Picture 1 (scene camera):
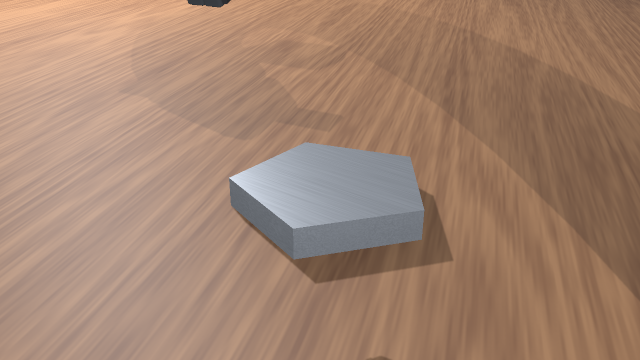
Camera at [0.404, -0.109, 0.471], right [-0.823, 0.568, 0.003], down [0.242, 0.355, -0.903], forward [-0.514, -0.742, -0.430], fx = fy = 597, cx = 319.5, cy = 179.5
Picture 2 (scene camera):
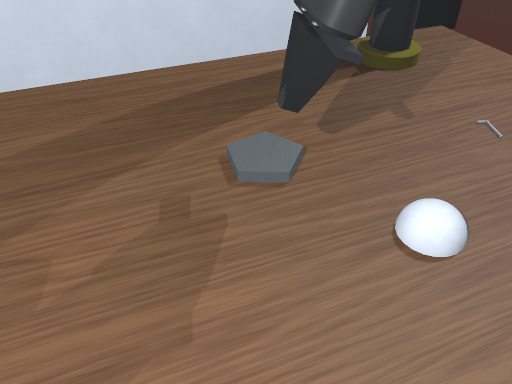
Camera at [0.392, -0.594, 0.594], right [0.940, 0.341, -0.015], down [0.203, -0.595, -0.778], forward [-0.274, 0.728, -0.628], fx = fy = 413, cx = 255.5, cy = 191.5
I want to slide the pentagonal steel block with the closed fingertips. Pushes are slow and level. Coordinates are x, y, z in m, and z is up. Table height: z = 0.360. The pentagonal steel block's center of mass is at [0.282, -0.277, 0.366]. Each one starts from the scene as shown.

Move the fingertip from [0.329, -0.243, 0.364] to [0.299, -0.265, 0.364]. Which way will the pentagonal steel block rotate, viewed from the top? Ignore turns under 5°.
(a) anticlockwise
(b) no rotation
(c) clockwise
b

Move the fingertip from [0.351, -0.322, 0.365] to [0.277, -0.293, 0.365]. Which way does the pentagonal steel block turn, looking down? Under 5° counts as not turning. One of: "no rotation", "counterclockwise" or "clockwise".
clockwise

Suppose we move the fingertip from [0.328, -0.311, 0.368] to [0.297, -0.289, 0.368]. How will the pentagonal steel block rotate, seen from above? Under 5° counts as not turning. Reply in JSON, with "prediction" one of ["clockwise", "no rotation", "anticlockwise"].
{"prediction": "no rotation"}
